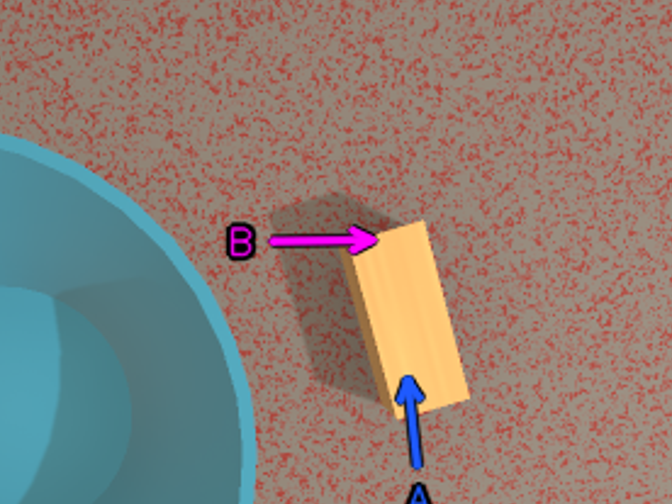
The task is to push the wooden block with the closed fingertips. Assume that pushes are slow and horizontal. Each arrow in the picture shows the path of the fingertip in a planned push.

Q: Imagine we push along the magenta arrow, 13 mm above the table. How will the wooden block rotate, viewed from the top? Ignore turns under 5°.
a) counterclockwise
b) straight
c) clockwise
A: c
